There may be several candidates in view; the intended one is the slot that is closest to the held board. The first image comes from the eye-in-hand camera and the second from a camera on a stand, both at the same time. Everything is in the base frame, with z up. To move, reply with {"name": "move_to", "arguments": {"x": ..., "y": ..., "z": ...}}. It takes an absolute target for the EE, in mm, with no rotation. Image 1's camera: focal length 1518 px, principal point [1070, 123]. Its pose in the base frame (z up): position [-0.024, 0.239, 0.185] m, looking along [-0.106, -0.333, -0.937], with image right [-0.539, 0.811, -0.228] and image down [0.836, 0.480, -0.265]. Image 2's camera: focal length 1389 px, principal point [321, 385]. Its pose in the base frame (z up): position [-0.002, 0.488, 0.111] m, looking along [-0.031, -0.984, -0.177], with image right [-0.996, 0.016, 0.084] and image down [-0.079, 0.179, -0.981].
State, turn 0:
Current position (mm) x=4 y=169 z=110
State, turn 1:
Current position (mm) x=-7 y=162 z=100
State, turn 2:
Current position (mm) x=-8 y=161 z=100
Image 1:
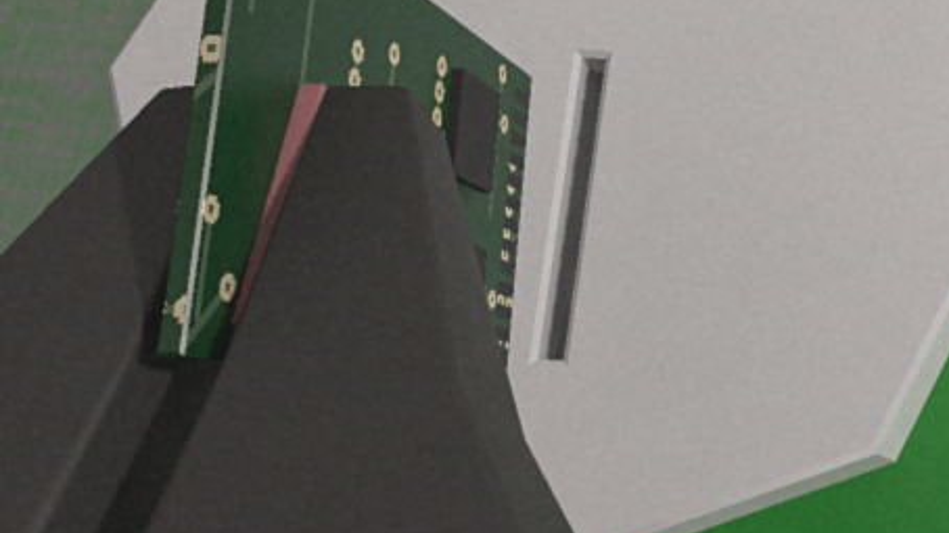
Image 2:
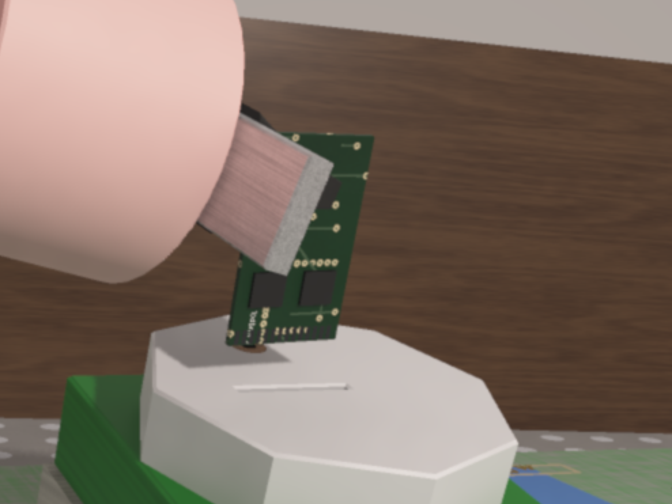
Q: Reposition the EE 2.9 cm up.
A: {"name": "move_to", "arguments": {"x": -8, "y": 161, "z": 129}}
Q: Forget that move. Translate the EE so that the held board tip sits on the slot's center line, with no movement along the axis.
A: {"name": "move_to", "arguments": {"x": -13, "y": 159, "z": 100}}
